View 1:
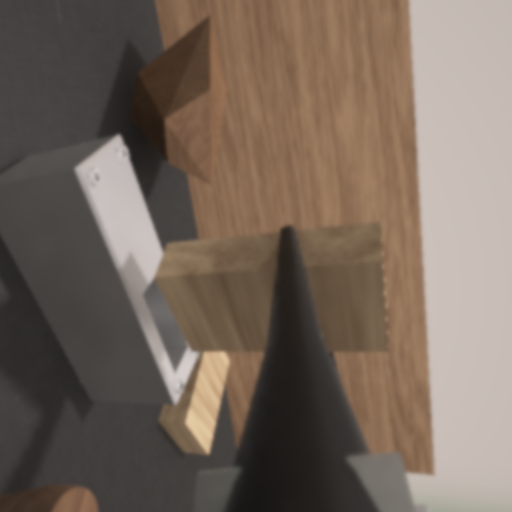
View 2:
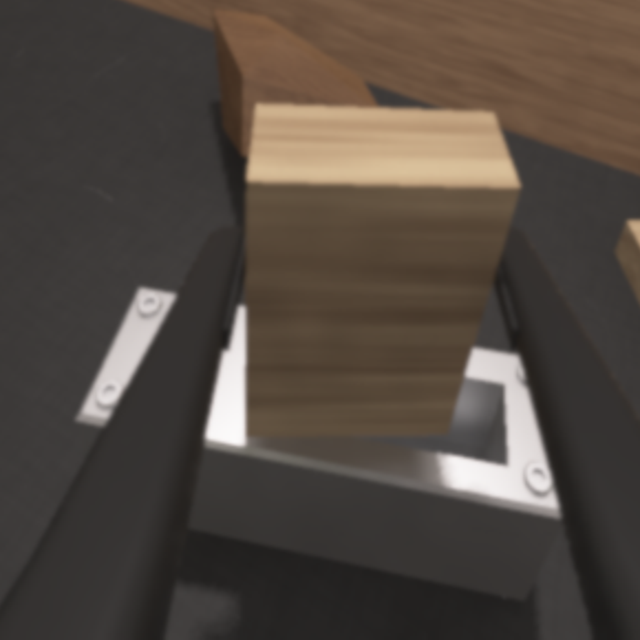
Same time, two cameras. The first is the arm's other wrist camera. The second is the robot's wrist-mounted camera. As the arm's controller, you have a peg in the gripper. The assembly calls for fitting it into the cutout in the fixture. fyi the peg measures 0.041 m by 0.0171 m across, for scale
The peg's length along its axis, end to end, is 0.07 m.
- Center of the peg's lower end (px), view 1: [180, 299]
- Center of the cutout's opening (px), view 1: [167, 322]
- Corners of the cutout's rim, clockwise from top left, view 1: [159, 269], [188, 346], [175, 374], [142, 294]
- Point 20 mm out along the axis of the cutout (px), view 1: [212, 321]
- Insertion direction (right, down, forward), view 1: [-0.90, 0.06, 0.44]
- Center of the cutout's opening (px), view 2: [415, 406]
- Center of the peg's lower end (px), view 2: [345, 391]
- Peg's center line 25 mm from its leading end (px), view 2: [355, 318]
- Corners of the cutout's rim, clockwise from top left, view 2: [333, 352], [504, 383], [509, 467], [319, 430]
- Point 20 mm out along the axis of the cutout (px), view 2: [425, 355]
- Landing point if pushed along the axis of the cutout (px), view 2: [342, 424]
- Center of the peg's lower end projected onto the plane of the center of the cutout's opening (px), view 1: [148, 301]
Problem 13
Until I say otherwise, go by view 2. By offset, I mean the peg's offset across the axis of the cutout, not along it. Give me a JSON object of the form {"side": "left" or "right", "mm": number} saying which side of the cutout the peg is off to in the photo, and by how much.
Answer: {"side": "left", "mm": 16}
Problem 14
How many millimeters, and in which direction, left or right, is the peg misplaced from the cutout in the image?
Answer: 16 mm, left
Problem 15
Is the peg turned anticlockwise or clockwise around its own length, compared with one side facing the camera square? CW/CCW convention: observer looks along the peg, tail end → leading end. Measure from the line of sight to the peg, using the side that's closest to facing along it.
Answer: Anticlockwise
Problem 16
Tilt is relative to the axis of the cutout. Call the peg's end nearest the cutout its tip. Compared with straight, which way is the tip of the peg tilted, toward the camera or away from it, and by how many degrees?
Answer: Toward the camera, 2°
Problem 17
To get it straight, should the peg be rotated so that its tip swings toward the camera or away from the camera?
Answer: Away from the camera
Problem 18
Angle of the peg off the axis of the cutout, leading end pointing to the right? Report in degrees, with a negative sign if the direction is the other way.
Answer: -1
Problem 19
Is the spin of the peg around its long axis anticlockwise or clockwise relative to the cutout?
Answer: Anticlockwise
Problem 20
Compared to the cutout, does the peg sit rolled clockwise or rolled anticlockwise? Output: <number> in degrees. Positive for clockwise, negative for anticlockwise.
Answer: -11
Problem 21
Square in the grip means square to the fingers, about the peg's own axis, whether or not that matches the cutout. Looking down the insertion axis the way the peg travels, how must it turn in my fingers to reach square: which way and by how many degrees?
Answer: Clockwise, 3 degrees
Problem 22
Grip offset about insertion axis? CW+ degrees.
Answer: -3°
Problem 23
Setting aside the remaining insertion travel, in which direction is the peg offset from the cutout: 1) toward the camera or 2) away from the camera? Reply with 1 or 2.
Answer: 1
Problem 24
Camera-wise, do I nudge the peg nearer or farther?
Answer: farther
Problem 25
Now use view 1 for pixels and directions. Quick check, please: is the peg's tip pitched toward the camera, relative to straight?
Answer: Yes
